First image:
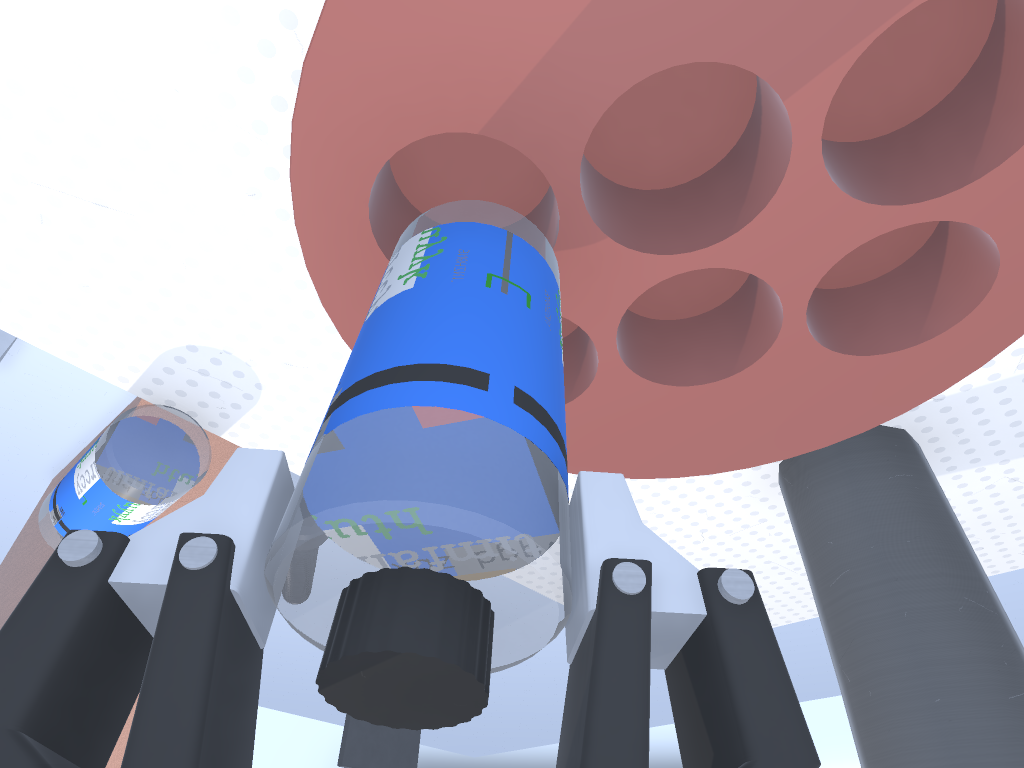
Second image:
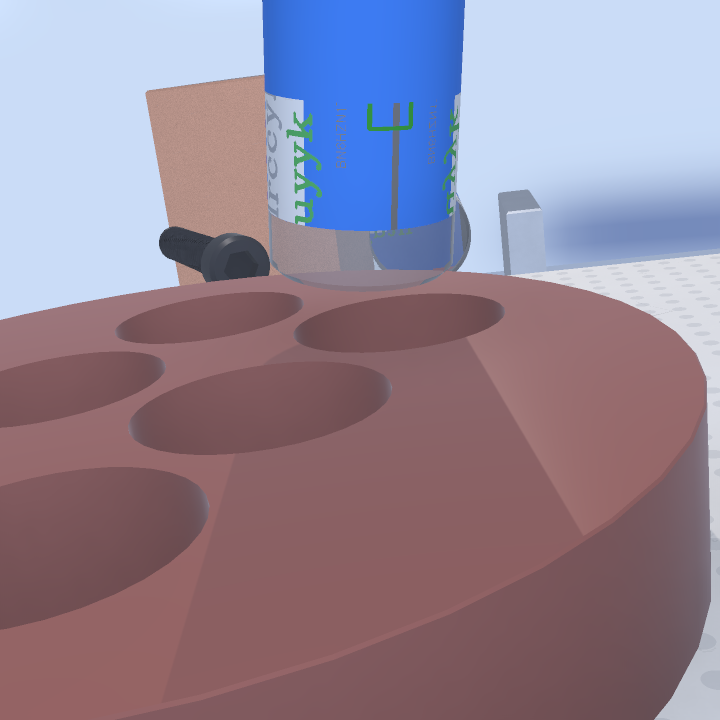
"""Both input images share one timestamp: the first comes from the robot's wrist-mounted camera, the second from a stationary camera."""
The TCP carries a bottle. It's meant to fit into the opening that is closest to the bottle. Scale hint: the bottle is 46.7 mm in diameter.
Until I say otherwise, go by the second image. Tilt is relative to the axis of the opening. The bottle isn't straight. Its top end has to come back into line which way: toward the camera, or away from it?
away

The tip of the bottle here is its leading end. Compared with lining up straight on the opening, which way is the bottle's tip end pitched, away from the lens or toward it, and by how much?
Away from the lens, 5.9°

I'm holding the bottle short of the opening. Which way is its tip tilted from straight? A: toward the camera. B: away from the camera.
B

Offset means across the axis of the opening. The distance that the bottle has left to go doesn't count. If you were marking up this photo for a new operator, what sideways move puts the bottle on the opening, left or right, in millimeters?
Right, 7.8 mm

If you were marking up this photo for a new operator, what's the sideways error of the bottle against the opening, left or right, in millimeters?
Left, 7.8 mm

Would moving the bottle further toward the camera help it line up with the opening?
Yes

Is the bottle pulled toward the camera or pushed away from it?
pushed

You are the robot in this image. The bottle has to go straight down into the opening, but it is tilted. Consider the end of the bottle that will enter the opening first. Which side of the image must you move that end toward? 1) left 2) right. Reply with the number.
2
